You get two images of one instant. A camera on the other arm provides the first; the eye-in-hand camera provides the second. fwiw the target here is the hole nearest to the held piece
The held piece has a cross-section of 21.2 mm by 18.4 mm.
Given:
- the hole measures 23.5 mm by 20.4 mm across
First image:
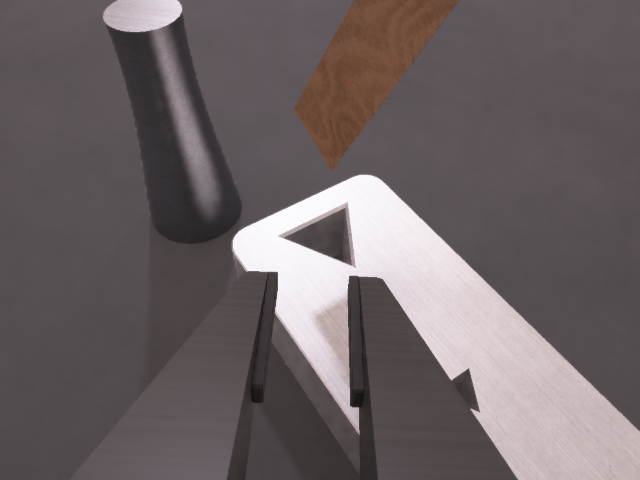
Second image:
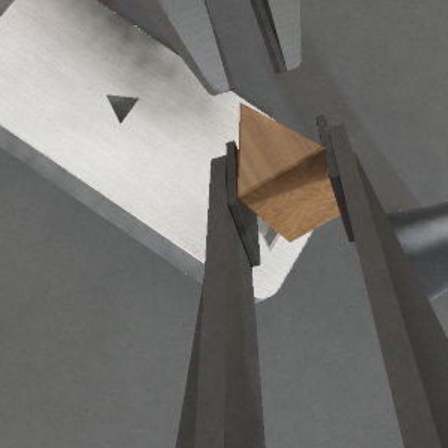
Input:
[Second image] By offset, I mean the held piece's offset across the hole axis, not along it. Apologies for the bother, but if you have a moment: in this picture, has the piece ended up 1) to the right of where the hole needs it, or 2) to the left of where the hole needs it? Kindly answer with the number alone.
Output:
1

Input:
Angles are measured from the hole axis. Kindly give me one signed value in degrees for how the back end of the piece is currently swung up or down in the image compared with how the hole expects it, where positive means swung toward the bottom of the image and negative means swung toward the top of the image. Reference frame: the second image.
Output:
+4°

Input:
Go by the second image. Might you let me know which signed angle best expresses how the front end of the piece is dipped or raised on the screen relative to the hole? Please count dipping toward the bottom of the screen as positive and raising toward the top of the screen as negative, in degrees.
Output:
-4°

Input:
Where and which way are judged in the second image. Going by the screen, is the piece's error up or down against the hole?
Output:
The error is down on the screen.

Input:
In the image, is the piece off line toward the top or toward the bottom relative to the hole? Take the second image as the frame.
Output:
Toward the bottom

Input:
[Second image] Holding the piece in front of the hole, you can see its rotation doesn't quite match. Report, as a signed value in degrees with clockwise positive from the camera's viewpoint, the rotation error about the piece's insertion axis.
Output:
+30 degrees

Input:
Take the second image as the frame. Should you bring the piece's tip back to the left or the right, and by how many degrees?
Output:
The left, 25°
